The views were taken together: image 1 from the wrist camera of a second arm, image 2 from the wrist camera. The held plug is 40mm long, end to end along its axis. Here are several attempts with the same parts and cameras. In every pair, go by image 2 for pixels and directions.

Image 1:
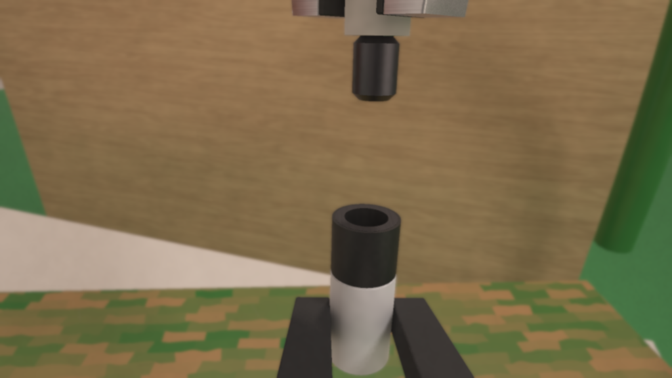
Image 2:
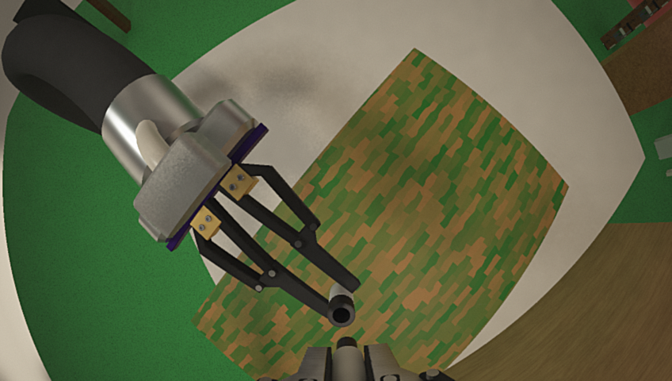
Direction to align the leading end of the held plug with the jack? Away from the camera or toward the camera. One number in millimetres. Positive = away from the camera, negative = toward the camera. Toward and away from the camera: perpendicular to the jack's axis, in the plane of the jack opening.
-3

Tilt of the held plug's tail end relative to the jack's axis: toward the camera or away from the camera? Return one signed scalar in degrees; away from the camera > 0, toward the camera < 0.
0
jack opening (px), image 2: [341, 315]
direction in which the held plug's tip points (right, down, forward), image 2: [0.00, 0.04, 1.00]

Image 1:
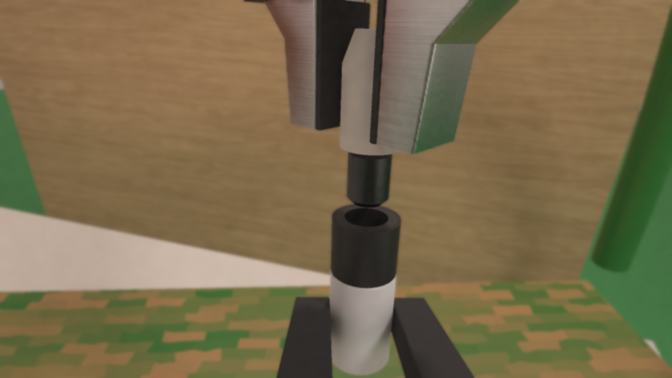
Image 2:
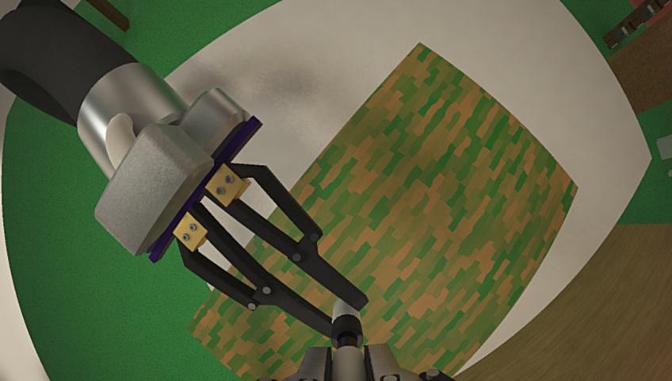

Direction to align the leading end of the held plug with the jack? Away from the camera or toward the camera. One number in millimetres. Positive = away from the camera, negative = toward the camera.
0

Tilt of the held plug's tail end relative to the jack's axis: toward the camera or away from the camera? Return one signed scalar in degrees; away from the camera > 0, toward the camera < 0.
0
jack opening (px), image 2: [347, 339]
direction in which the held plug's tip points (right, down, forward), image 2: [0.02, 0.04, 1.00]

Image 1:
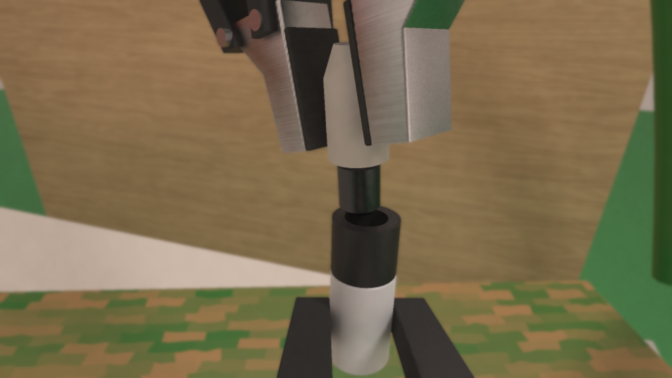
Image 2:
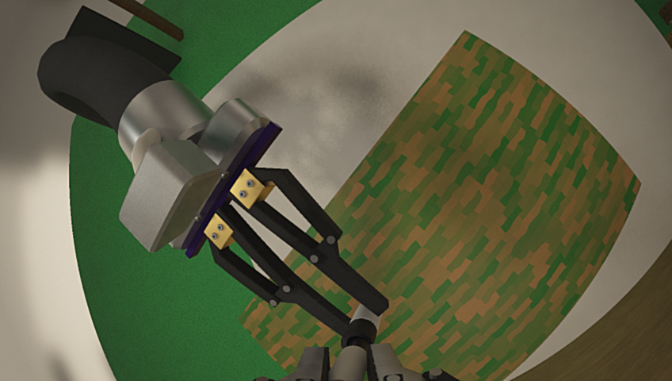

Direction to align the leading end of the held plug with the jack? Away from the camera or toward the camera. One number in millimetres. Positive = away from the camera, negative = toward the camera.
1

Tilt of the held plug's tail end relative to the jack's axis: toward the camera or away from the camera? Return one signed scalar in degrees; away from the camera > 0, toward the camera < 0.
-5
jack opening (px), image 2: [356, 344]
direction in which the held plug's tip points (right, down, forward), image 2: [0.27, 0.12, 0.95]

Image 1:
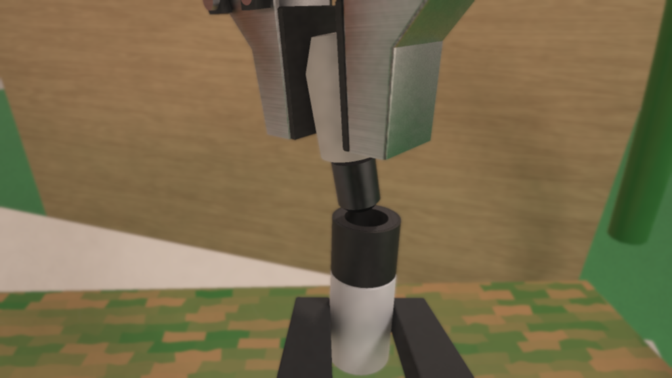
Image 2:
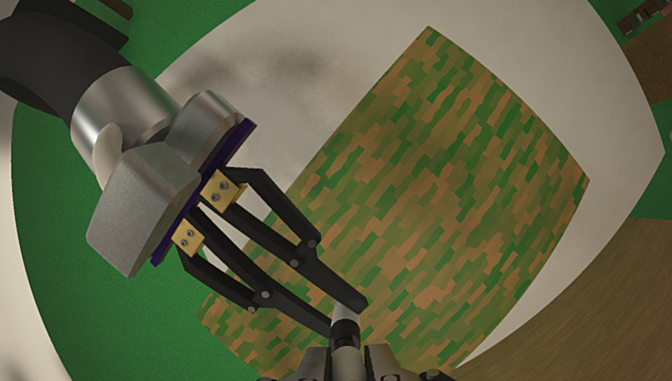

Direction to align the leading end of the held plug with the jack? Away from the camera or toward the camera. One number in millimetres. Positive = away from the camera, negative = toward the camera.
3

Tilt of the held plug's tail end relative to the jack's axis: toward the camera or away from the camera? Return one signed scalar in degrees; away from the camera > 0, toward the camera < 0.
-9
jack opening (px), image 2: [344, 345]
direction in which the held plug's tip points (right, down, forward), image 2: [-0.04, 0.12, 0.99]

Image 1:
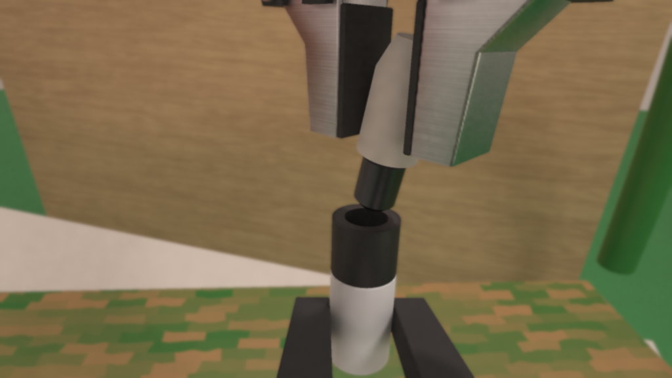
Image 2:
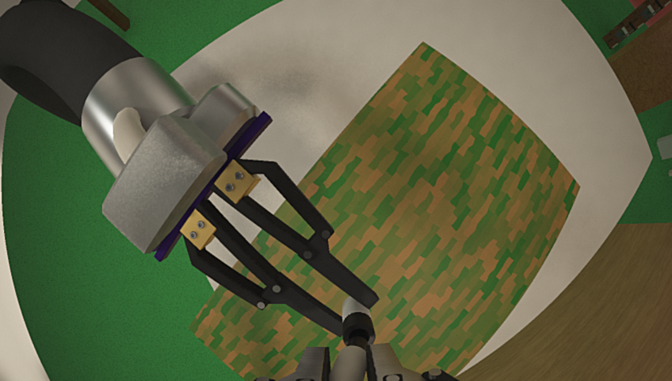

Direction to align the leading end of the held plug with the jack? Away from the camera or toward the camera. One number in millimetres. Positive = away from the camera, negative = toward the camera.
-1
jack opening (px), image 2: [359, 337]
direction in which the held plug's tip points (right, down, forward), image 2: [0.24, 0.02, 0.97]
